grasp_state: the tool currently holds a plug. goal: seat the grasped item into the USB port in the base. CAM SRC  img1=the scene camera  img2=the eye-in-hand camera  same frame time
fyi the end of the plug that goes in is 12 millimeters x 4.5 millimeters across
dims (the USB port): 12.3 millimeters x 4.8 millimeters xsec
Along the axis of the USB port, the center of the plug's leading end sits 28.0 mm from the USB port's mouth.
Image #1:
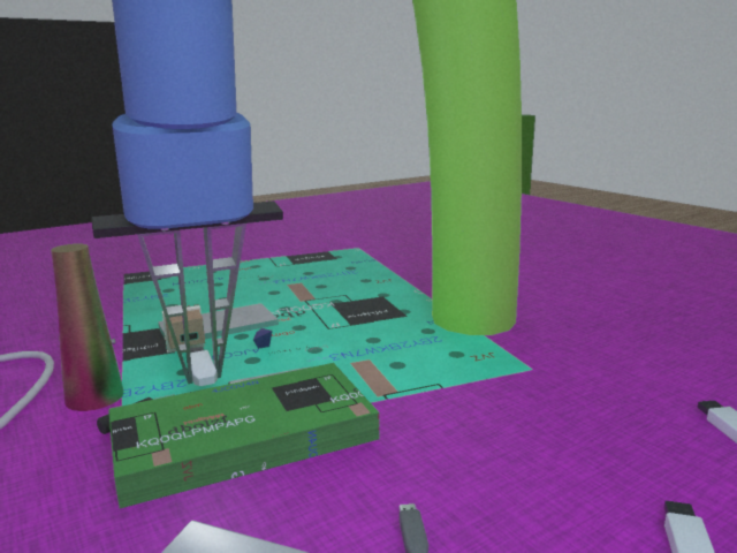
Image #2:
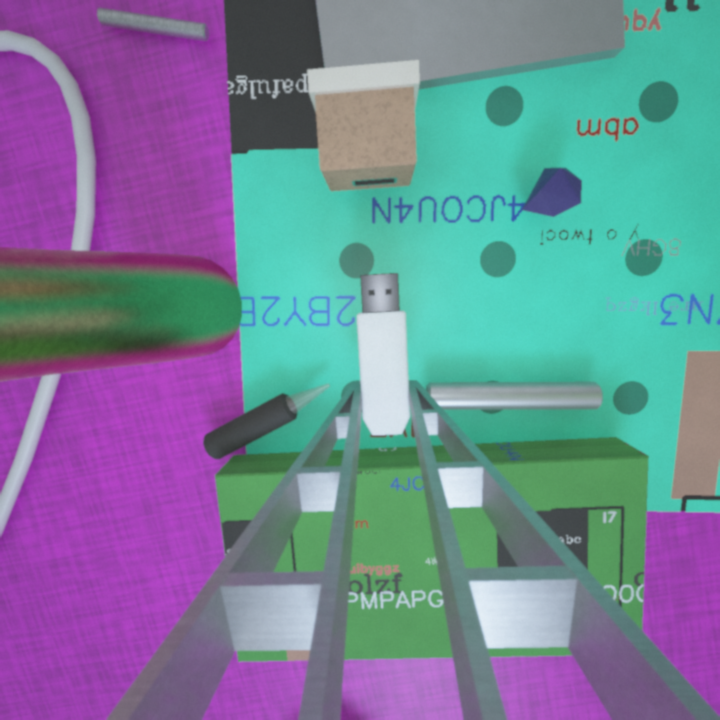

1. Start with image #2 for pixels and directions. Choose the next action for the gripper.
It's lined up and straight, so guide it straight in.
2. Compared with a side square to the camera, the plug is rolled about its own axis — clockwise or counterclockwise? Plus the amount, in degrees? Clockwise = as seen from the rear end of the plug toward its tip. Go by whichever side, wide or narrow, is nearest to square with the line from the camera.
0°
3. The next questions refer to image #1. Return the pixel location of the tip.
(194, 350)
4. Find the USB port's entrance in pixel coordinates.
(189, 336)
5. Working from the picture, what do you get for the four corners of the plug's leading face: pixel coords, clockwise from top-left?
(186, 349), (202, 346), (203, 351), (186, 354)
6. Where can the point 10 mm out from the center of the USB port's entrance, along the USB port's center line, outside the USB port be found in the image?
(191, 341)
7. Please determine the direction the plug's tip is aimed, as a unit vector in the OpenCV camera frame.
[-0.40, -0.28, 0.87]
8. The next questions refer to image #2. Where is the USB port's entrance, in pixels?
(374, 181)
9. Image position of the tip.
(379, 274)
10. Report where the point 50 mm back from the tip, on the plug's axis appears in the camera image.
(386, 425)
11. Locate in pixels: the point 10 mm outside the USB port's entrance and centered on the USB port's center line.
(376, 215)
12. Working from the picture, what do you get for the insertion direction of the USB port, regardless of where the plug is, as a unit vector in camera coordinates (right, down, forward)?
[-0.06, -0.99, -0.14]
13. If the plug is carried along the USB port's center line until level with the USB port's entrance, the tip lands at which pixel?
(374, 181)
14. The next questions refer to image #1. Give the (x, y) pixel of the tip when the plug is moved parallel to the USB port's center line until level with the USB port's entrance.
(189, 336)
